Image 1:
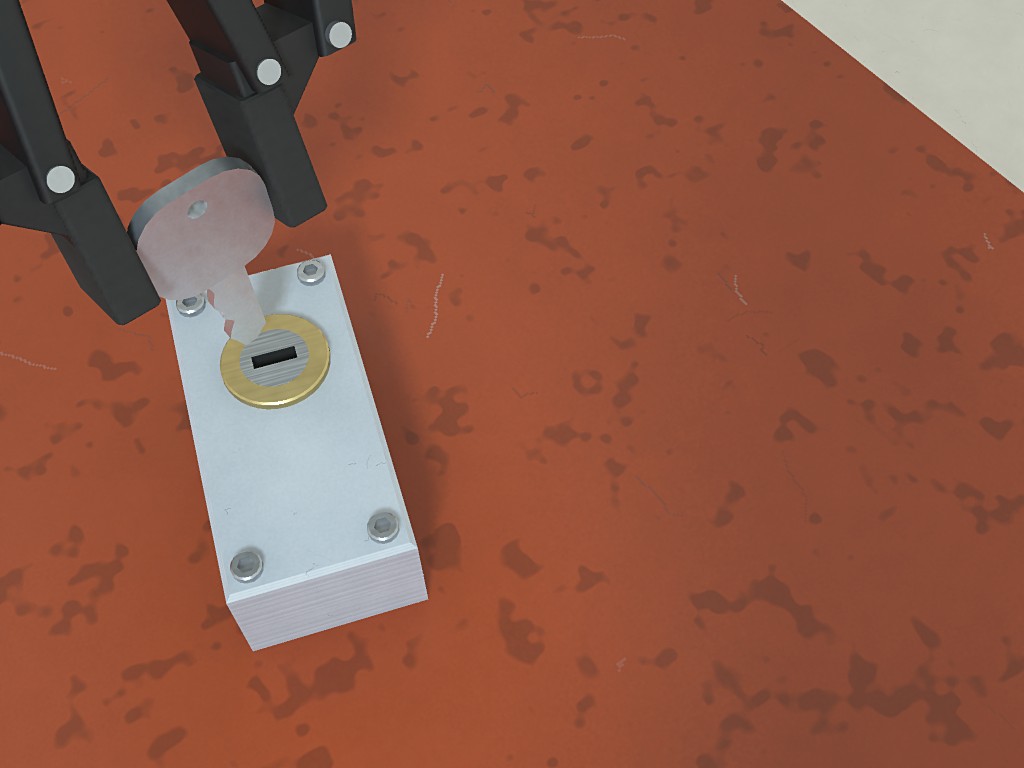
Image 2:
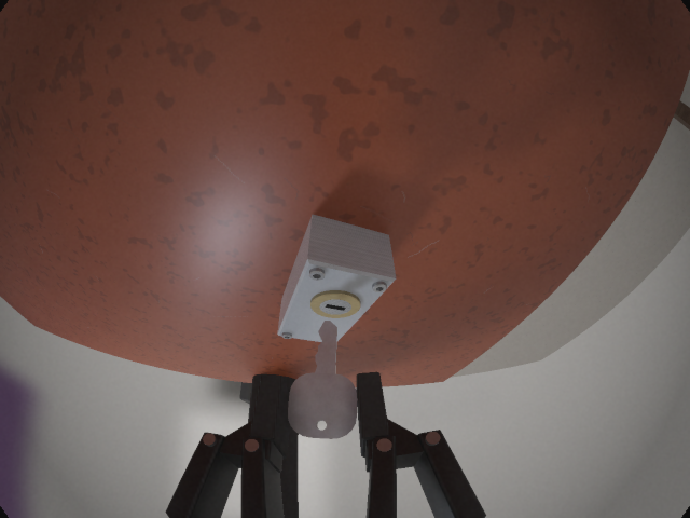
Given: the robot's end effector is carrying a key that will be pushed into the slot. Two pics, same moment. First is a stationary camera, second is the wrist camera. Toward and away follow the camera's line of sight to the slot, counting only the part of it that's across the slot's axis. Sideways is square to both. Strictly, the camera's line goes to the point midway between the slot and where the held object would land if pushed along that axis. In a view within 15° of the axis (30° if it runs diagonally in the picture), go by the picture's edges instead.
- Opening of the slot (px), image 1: (274,357)
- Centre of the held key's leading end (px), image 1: (247,337)
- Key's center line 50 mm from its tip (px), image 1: (185,188)
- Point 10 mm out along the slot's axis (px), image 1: (265,331)
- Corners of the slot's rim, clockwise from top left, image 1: (251,357), (294,345), (297,357), (253,369)
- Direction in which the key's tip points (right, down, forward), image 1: [0.04, 0.49, 0.87]
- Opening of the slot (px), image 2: (335,307)
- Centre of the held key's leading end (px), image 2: (327,321)
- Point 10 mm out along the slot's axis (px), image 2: (335,326)
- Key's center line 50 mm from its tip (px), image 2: (321,435)
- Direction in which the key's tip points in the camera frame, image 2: [0.03, -0.79, 0.61]
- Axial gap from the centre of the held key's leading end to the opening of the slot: 8.5 mm
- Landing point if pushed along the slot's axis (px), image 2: (328,305)
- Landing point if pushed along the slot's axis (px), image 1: (255,360)
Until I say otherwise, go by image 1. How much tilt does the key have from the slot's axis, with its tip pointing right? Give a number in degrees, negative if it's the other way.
1.6
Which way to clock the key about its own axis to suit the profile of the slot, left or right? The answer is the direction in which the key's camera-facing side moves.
Left
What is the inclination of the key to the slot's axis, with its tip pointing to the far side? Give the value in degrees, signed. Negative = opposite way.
2.5
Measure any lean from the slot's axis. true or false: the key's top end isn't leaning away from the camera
true
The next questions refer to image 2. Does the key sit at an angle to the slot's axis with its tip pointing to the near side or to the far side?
Near side
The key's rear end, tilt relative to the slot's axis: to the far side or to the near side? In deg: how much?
Far side, 2.0°
